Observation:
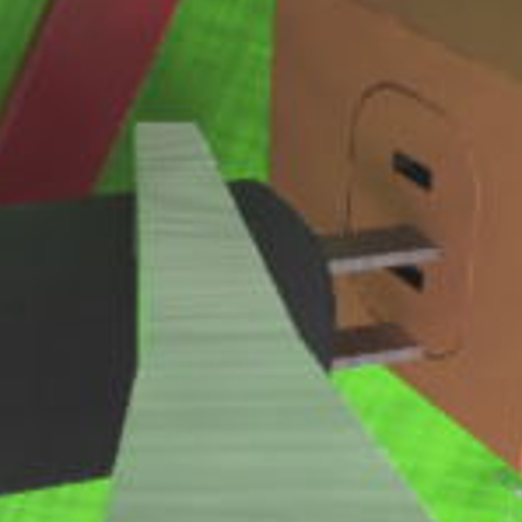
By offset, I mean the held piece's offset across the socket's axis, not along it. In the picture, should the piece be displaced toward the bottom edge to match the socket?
No
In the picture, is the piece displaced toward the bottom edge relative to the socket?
Yes
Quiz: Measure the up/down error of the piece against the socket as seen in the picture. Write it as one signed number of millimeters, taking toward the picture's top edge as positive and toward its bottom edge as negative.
-8 mm
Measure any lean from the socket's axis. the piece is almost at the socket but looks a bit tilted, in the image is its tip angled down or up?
its tip is angled down.
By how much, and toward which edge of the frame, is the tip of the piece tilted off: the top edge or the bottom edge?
5° toward the bottom edge
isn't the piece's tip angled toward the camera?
yes
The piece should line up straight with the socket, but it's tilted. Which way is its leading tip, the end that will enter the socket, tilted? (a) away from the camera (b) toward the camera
b
